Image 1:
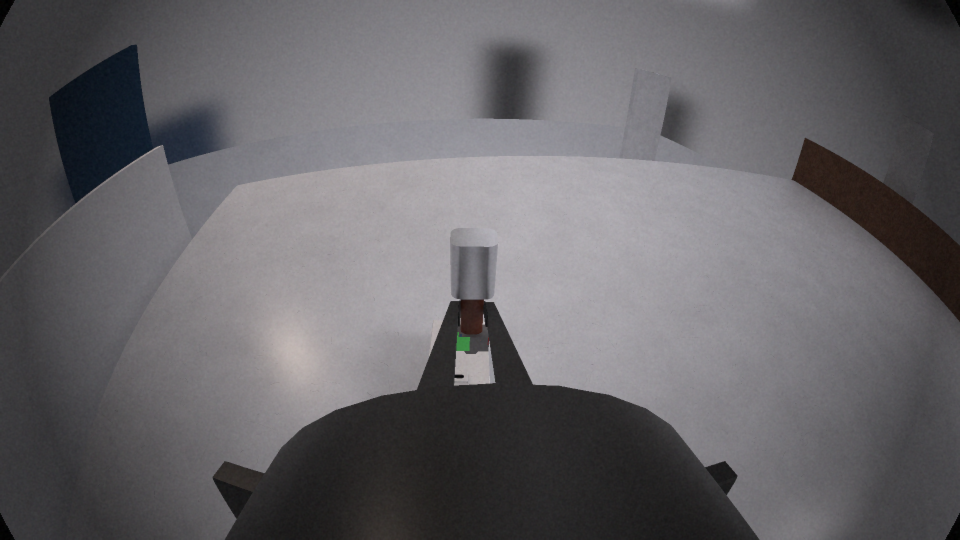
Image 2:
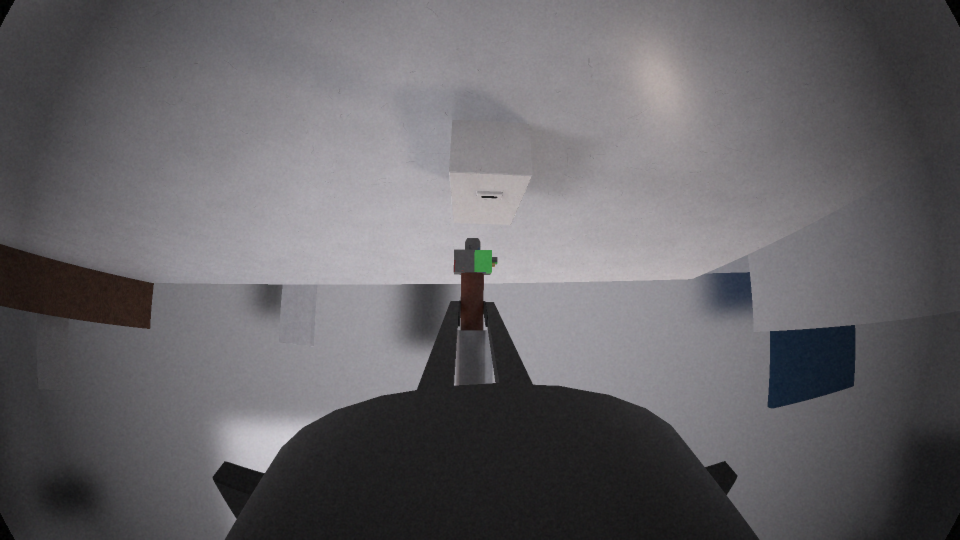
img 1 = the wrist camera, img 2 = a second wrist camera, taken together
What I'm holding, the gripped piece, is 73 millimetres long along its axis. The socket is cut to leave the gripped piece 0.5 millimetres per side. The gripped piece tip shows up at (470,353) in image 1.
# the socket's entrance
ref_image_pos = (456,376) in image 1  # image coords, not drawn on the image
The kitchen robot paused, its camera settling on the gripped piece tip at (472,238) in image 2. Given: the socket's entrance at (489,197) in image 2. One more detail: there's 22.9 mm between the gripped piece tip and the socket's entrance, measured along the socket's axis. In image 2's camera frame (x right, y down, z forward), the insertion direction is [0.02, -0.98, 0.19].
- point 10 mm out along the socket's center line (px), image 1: (456,366)
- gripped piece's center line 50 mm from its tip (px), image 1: (472,281)
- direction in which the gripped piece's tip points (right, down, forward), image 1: [-0.03, 0.82, 0.57]
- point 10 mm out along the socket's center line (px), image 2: (489,214)
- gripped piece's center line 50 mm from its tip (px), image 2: (471,339)
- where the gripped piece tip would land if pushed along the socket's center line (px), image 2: (473,196)
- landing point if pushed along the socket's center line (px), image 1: (469,376)
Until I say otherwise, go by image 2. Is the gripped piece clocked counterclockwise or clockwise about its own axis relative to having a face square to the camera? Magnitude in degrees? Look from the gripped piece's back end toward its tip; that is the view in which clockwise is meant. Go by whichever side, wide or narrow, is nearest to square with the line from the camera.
Unclear from this view: somewhere between 16 deg clockwise and 15 deg counterclockwise. A closer look or another angle would help.
